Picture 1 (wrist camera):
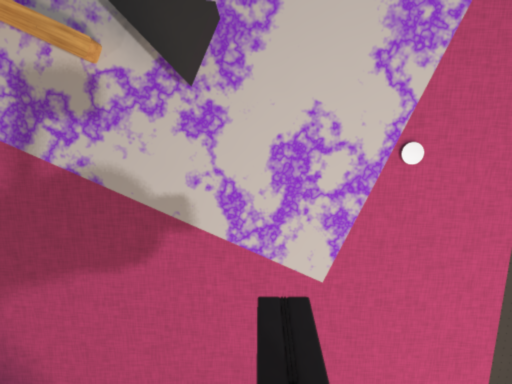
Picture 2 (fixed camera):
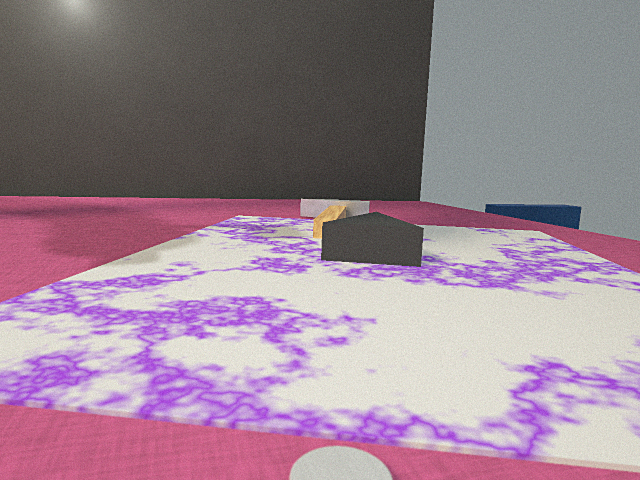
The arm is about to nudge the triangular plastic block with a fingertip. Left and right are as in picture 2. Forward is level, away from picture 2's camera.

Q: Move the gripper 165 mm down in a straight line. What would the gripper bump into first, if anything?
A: The table
